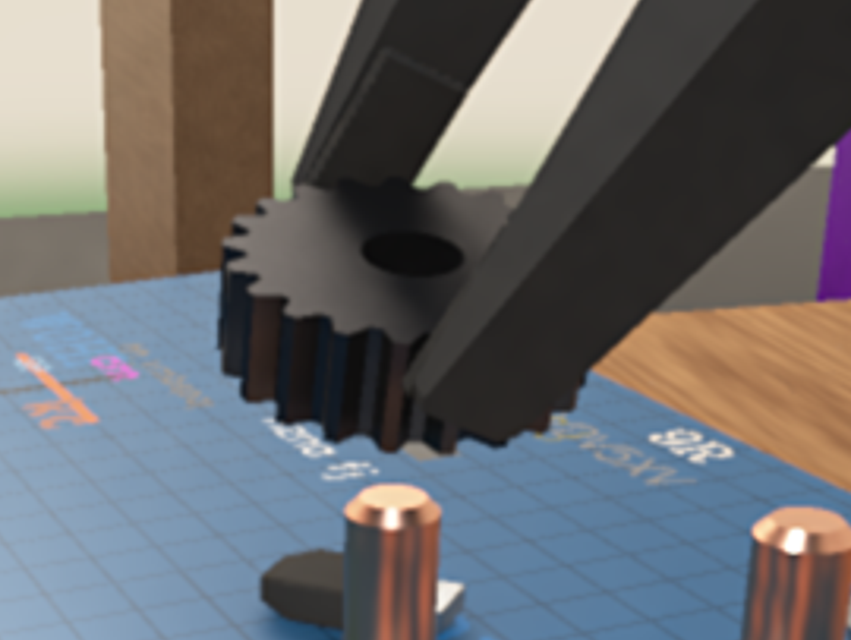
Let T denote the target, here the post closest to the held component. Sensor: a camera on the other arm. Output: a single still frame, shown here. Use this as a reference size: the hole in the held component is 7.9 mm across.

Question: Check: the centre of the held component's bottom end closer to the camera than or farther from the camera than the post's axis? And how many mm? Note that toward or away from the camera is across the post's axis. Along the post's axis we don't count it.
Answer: farther, 1.2 mm
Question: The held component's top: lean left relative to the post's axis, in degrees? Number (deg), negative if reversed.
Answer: -5
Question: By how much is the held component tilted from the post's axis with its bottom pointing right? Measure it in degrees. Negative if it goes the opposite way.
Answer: -5
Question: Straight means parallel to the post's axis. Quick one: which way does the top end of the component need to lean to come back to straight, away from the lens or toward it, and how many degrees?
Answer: Away from the lens, 12°
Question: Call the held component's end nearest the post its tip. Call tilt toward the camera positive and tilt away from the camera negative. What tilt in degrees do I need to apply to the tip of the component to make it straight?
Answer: +12°
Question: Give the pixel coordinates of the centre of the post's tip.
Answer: [393, 496]
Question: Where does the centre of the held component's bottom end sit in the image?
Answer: [399, 358]
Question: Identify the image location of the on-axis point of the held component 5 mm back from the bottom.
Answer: [406, 301]
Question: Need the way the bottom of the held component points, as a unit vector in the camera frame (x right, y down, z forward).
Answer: [-0.02, 0.80, 0.60]
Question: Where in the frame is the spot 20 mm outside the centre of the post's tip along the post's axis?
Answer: [400, 248]
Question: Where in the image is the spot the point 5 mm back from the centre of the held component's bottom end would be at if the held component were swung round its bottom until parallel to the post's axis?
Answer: [401, 295]
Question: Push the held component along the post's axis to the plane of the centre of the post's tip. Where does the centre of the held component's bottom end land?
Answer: [395, 491]
